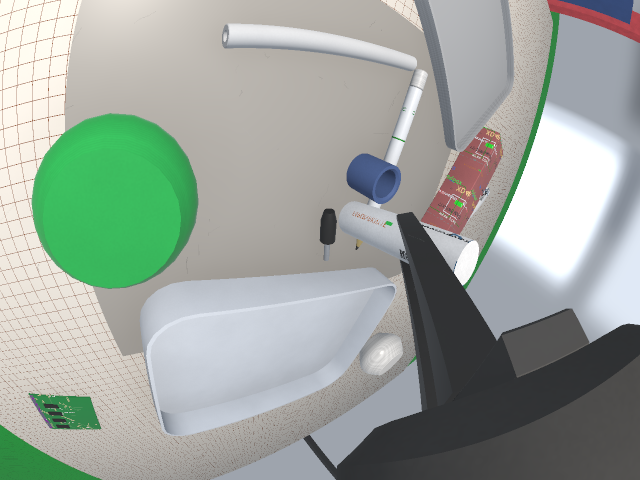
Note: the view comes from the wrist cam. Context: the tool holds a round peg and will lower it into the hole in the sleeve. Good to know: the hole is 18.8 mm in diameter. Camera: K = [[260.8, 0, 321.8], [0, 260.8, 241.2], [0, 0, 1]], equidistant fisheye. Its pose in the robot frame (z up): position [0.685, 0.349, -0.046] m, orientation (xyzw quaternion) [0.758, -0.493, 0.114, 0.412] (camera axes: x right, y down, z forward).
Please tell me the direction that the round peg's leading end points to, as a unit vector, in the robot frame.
[-0.18, -0.20, -0.96]
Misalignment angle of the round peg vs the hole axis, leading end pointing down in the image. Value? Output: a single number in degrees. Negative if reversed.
10
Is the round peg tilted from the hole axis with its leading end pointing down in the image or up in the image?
down
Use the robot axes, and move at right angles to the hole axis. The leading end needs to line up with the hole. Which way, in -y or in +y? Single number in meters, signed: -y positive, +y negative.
0.0204
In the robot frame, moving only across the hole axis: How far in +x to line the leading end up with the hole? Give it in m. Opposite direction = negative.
0.0267
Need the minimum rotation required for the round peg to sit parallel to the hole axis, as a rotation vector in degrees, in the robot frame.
[12, -11, 0]
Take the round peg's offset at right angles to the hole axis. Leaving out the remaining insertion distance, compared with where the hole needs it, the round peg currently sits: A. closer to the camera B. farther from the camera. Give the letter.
A
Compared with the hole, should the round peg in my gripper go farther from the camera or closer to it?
It should go farther from the camera.
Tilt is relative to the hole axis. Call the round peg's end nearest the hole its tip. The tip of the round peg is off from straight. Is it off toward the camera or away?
away
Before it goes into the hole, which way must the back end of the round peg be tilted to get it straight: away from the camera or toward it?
The back end must be tilted 12° away from the camera.
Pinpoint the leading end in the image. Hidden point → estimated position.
(352, 217)
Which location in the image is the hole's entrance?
(387, 185)
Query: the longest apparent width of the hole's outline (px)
30 px
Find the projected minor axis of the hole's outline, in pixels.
17 px
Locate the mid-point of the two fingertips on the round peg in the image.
(404, 234)
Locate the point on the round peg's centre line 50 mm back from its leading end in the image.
(424, 246)
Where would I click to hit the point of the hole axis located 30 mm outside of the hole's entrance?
(426, 206)
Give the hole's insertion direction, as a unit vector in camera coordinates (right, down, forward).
[-0.58, -0.51, 0.63]
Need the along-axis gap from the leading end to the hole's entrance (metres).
0.0052 m
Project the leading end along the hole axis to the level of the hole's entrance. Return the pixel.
(346, 213)
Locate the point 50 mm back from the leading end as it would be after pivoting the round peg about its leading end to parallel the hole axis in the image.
(424, 269)
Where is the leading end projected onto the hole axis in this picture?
(393, 188)
